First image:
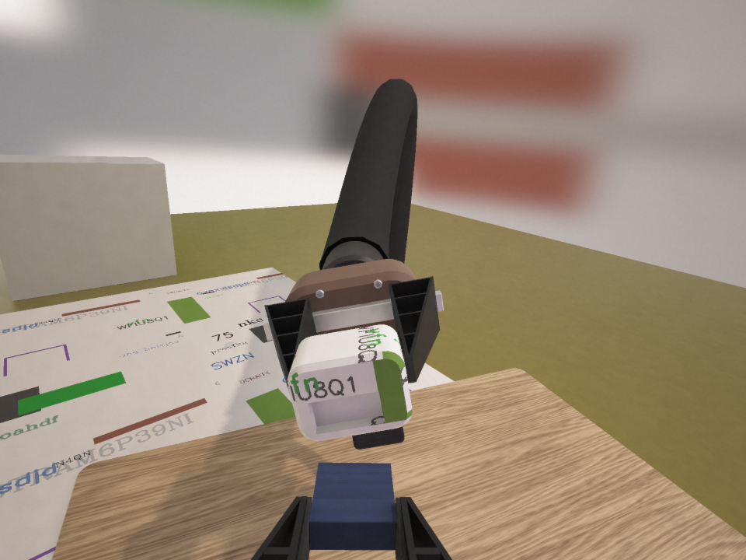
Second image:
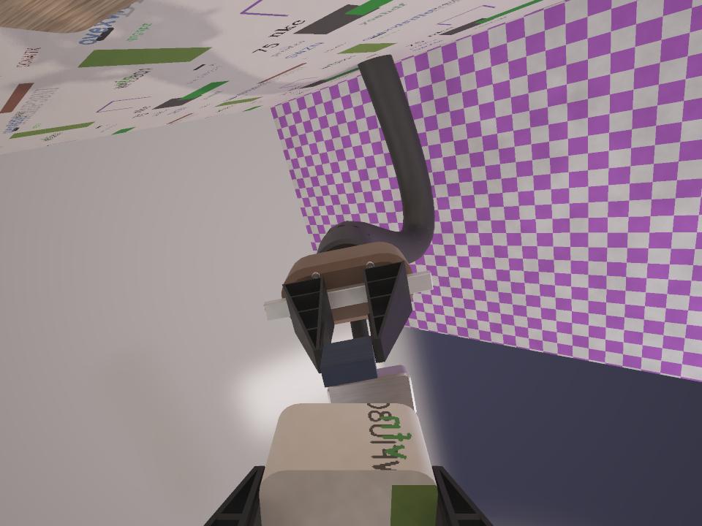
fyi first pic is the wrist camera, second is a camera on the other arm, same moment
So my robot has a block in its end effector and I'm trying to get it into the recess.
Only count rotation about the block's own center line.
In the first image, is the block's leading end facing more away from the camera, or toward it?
Away

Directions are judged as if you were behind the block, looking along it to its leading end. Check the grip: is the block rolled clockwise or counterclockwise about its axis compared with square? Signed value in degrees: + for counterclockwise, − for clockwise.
0.0
